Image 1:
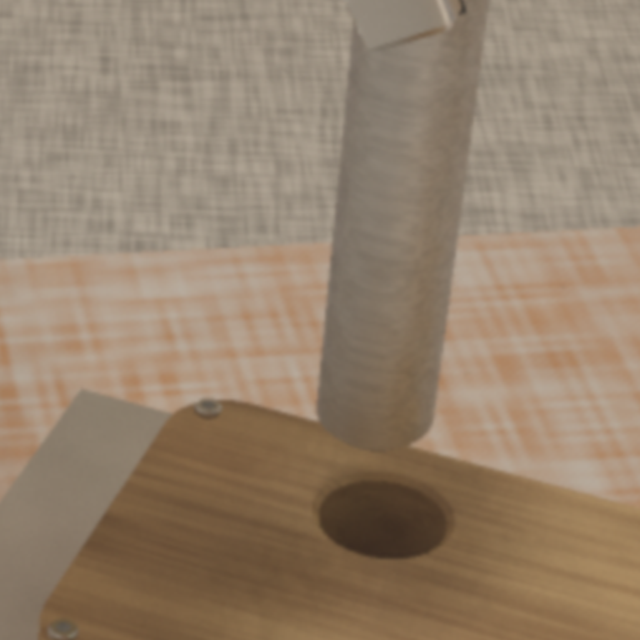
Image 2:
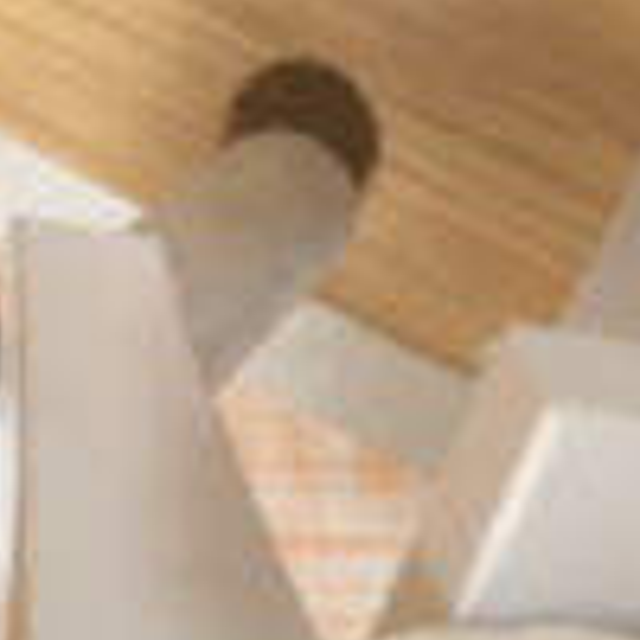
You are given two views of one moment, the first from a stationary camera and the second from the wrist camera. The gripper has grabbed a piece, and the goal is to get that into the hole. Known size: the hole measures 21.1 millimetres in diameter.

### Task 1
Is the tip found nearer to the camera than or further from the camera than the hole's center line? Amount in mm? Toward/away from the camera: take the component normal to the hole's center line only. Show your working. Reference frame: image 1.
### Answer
Image 1: tip at (373, 421), hole at (383, 514)
Image 2: tip at (286, 202), hole at (298, 139)
Let g be the gap along the axis, d the offset away from image 1's camera, and s the offset to the right in image 1
s ≈ -3.5 mm
In image 1 it looks 14.6 mm out along the axis: 0.79 g + 0.61 d = 14.6
In image 2 it looks 4.6 mm across the axis (down is positive): 0.55 d - 0.84 s = 4.6
Solving: g = 16.2 mm, d = 3.0 mm
Final answer: further, 3.0 mm
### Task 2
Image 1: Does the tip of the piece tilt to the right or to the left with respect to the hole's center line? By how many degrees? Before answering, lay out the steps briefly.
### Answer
Tip at (373, 421)
50 mm back along its center line: (403, 162)
If it were straight, that would be at (409, 150)
The difference has a component of 4.2 px to the left
At about 6.75 px/mm, that's 4.2 / 6.75 = 0.6 mm
Its back end leans asin(0.6 / 50) = 1° that way, so its tip points to the right
Final answer: right, 1°
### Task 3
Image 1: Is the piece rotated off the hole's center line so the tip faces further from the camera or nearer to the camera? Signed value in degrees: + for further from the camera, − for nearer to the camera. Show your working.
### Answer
If it were straight, the piece would be seen about 54° from end-on
It's seen about 51° from end-on
Its back end leans 54 - 51 = 3° nearer to the camera, so its tip points further from the camera
Final answer: 3
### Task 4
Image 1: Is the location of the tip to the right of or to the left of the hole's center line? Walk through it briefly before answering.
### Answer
Tip at (373, 421), hole at (383, 514)
Gap along the axis ≈ 16.1 mm
Pushed straight in, it lands at (363, 500)
Its miss has a component of 21.6 px to the left
Scale that way ≈ 6.15 px/mm
Offset = 21.6 / 6.15 = 3.5 mm
Final answer: left
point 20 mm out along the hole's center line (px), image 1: (397, 415)
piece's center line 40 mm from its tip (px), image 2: (191, 288)
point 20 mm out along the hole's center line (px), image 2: (255, 181)
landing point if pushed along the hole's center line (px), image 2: (319, 167)
